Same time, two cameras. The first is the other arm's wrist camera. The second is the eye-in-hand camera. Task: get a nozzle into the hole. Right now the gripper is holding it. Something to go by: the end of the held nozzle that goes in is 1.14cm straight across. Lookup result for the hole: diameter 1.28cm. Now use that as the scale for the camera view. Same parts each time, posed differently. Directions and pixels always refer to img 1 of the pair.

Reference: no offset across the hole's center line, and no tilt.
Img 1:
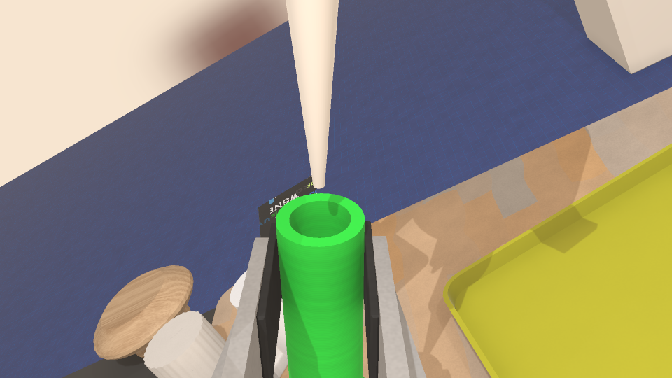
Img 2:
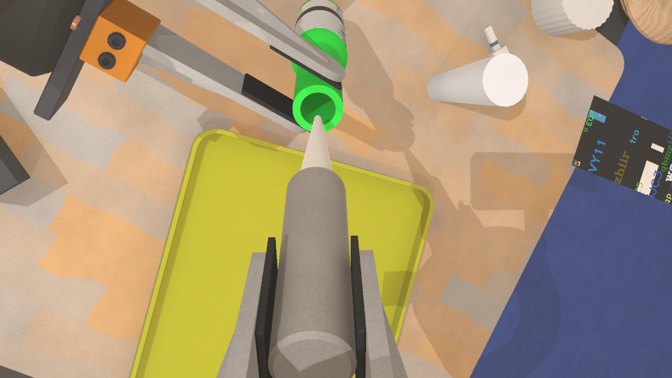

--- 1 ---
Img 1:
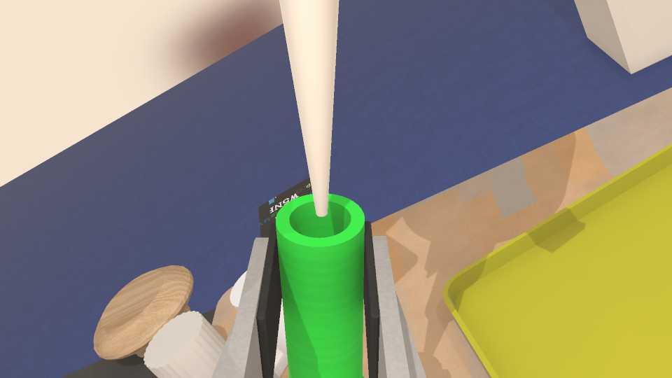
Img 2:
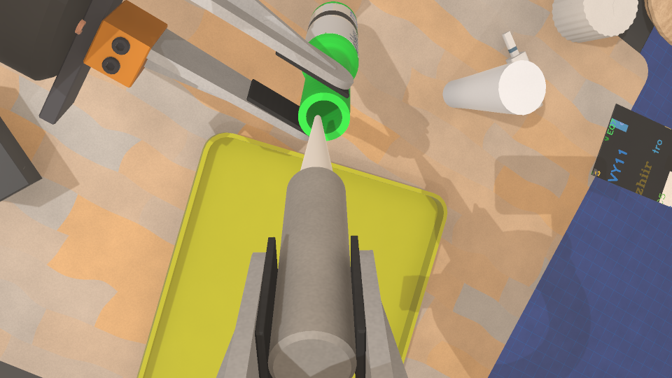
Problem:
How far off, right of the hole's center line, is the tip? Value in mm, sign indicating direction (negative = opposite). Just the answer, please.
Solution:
0.4

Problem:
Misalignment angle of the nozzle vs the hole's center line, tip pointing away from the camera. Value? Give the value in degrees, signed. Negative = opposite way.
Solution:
-2

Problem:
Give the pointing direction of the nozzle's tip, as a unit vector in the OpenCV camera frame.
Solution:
[0.04, 0.85, 0.52]

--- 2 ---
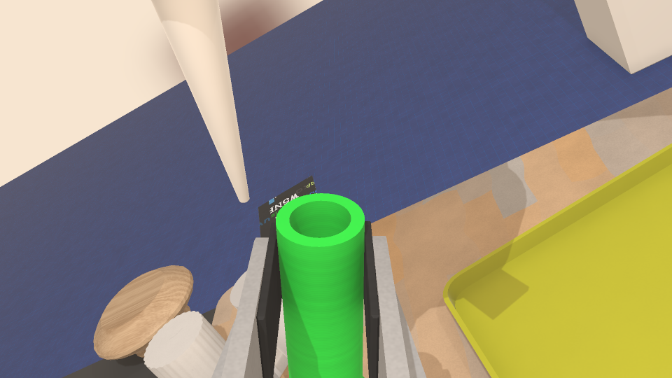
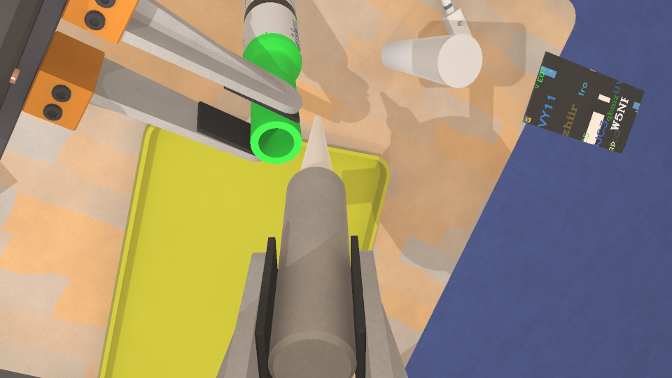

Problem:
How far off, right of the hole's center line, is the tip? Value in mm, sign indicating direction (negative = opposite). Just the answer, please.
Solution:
-15.6

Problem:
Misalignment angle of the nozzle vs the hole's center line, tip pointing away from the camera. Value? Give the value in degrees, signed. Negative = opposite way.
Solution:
9

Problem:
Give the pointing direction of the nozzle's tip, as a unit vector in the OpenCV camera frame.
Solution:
[0.11, 0.73, 0.68]

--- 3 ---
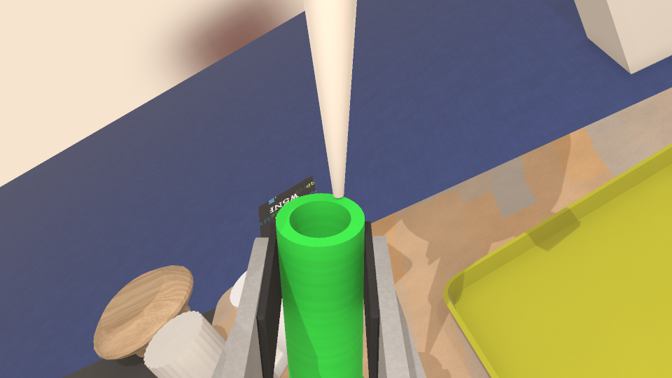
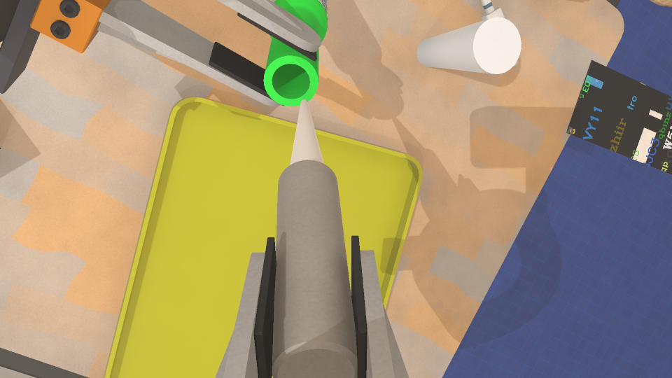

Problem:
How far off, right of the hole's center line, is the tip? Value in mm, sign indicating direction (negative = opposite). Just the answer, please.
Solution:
4.0

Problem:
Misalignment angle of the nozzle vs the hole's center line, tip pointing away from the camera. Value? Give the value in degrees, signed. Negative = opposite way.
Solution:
-2

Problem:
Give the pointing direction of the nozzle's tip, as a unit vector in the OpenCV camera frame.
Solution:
[0.04, 0.85, 0.52]

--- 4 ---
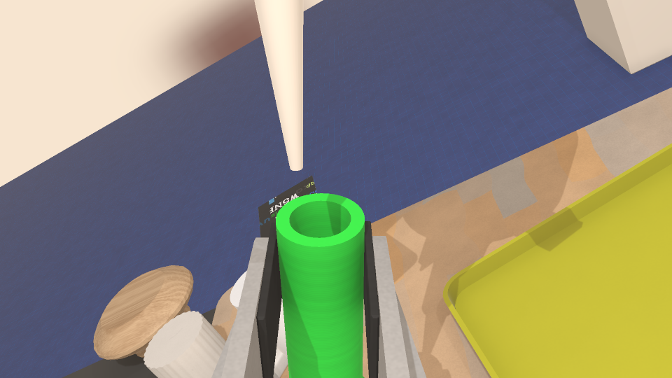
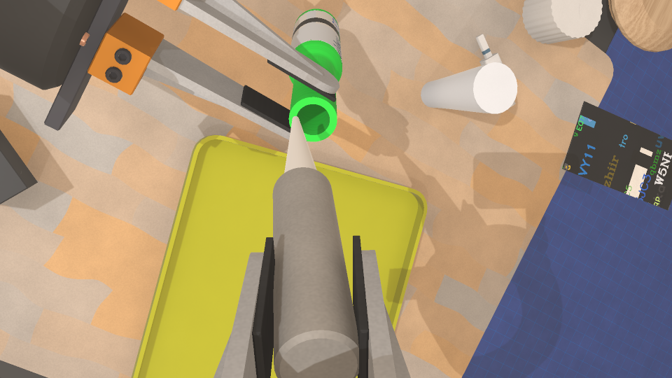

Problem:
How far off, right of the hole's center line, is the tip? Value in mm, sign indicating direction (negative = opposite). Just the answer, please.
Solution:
-4.1

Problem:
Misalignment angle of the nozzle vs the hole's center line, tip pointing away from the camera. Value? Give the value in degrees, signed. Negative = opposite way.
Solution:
-4

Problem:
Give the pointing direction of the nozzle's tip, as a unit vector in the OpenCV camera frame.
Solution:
[0.06, 0.86, 0.50]
